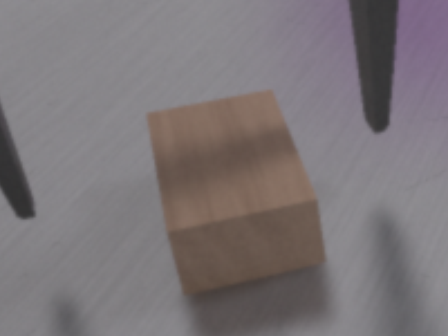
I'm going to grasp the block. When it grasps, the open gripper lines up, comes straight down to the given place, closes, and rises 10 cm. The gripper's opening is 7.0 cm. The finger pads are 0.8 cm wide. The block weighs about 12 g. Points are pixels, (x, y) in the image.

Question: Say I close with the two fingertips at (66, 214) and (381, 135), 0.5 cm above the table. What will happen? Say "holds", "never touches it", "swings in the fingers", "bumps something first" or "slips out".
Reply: holds
